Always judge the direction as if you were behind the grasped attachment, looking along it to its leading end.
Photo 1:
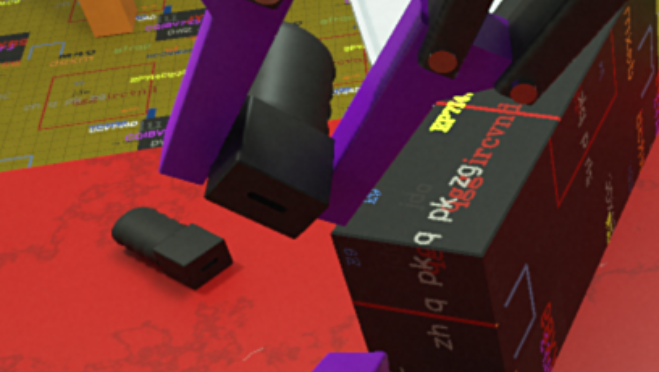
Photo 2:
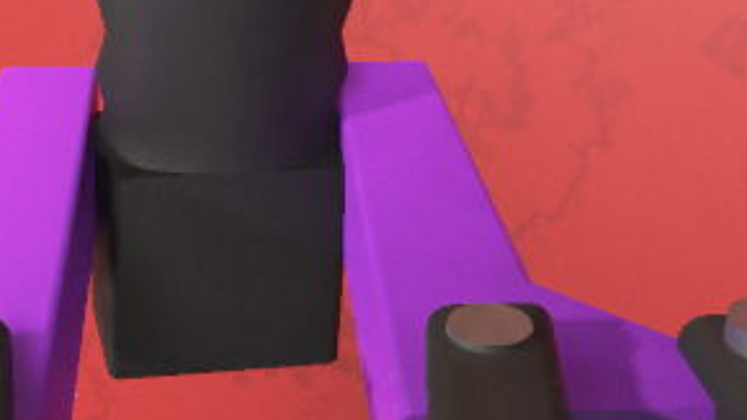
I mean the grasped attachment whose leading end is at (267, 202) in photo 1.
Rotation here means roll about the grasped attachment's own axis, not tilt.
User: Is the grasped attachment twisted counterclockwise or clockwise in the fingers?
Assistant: counterclockwise
